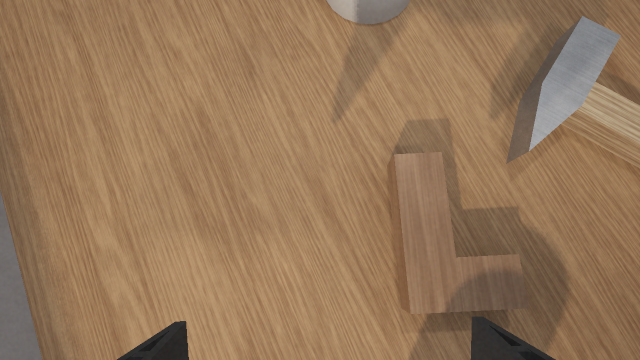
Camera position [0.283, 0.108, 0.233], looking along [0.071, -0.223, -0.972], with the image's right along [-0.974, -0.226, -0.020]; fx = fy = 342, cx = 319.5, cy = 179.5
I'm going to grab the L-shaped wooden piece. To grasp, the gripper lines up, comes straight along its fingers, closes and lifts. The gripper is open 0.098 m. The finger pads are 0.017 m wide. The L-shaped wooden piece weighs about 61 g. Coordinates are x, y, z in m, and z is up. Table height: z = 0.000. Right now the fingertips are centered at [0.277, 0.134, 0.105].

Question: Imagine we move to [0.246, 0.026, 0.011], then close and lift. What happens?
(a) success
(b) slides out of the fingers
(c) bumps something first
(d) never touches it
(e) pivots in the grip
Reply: a
